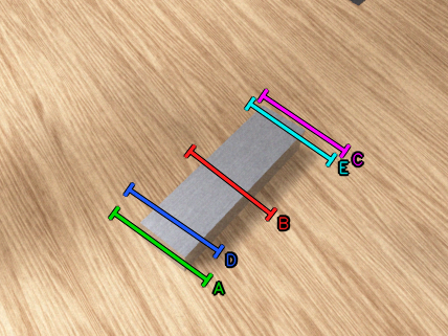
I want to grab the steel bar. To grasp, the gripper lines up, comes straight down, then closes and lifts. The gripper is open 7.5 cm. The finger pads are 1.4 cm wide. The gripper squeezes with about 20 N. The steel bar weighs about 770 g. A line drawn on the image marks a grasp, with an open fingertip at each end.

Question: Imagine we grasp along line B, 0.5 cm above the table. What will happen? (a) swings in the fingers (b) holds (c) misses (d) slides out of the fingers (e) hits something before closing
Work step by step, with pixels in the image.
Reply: Open fingertips: (190, 151) and (271, 214)
Way in: clear.
The fingers overlap it by 1.5 cm from their tips.
Width at the pads: 3.7 cm
Once gripped, the pads press on it head-on.
Weight: about 770 g
Center of mass: (226, 182), 0.5 cm horizontally from the middle of where it's gripped
The pads can hold that.
Answer: b
